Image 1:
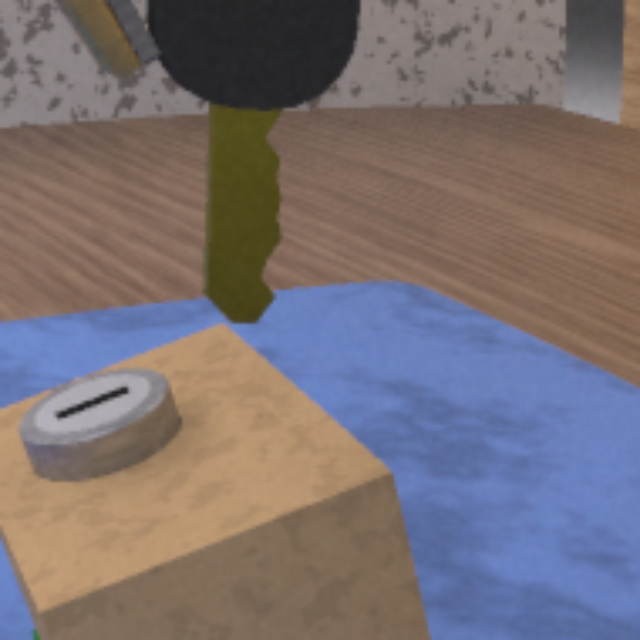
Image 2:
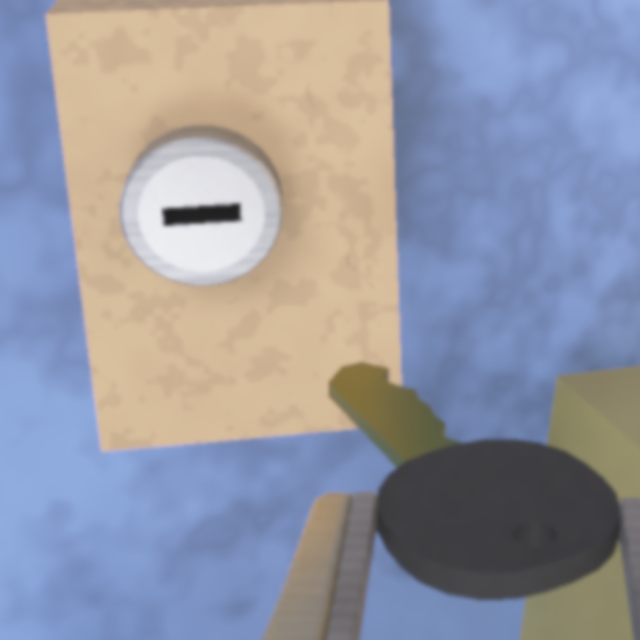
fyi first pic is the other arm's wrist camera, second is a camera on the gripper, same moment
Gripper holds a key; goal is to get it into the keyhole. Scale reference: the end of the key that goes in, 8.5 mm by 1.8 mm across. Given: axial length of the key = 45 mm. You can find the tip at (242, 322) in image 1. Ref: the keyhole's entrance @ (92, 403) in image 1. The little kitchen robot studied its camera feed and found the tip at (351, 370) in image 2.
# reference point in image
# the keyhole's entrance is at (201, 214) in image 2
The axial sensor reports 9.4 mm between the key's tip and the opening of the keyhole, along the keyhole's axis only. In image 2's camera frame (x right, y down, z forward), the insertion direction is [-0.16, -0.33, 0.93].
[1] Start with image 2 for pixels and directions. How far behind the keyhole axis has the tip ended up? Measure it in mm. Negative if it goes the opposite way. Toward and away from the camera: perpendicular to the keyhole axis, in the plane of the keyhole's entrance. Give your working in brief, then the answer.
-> Image 2: tip at (351, 370), keyhole at (201, 214)
Image 1: tip at (242, 322), keyhole at (92, 403)
Let g be the gap along the axis, d the offset away from image 2's camera, and s the offset to the right in image 2
s ≈ 17.1 mm
In image 2 it looks 16.1 mm out along the axis: 0.36 g + 0.92 d - 0.15 s = 16.1
In image 1 it looks 3.1 mm out along the axis: 0.93 g - 0.37 d + 0.02 s = 3.1
Solving: g = 9.6 mm, d = 16.6 mm
Answer: 16.6
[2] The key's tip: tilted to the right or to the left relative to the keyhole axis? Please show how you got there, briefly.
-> Tip at (351, 370)
30 mm back along its center line: (476, 492)
If it were straight, that would be at (371, 521)
The difference has a component of 107.1 px to the right
At about 10.34 px/mm, that's 107.1 / 10.34 = 10.4 mm
Its back end leans asin(10.4 / 30) = 20° that way, so its tip points to the left
Answer: Left
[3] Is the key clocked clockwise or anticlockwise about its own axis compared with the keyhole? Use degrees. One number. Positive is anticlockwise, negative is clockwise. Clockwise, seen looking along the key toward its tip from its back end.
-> -1
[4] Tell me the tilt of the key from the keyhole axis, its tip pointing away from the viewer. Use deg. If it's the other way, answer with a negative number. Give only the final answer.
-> 3
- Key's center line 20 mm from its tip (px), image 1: (250, 137)
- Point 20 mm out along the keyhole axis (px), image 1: (37, 250)
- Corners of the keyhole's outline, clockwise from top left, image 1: (54, 413), (125, 385), (130, 392), (58, 420)
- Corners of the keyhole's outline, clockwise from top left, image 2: (160, 207), (240, 202), (242, 221), (162, 227)
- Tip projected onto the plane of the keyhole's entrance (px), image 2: (347, 334)
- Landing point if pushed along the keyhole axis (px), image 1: (265, 399)
